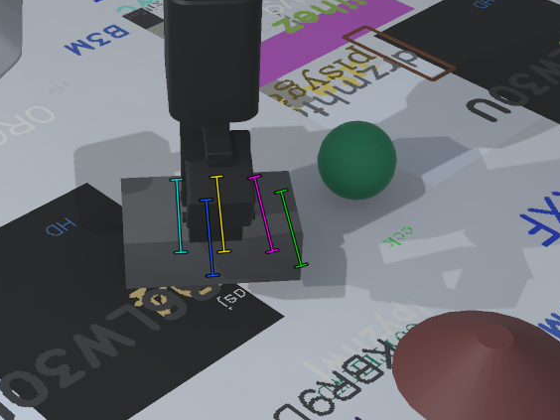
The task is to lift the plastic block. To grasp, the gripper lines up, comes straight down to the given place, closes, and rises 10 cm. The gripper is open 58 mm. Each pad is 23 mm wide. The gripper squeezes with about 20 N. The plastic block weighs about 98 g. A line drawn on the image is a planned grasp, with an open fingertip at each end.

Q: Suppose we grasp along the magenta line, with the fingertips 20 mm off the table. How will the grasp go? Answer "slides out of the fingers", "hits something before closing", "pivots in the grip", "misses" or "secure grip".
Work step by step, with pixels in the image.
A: Open fingertips: (254, 176) and (272, 251)
Way in: clear.
The fingers overlap it by 6 mm from their tips.
Width at the pads: 50 mm
Once gripped, the pads press on it head-on.
Weight: about 98 g
Center of mass: (209, 228), 26 mm horizontally from the middle of where it's gripped
The pads can hold that.
Answer: secure grip
